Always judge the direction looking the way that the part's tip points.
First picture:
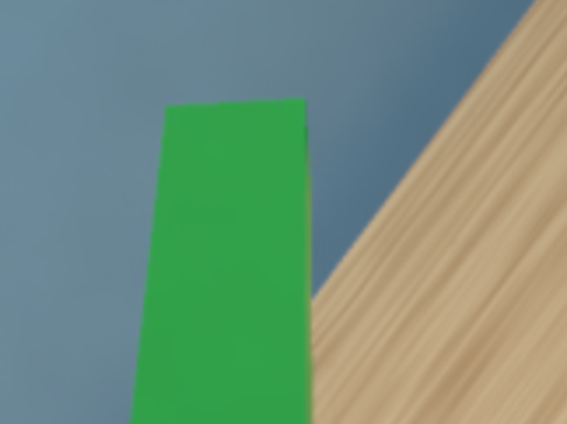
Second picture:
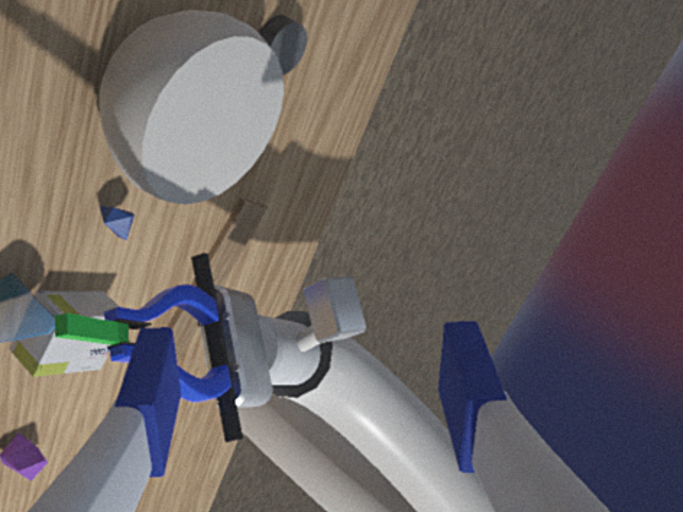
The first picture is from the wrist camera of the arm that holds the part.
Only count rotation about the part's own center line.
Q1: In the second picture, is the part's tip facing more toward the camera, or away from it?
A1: Toward
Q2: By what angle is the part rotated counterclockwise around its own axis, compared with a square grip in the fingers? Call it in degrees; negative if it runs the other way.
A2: +5.4
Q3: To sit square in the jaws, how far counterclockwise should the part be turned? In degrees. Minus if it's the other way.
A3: -5.4
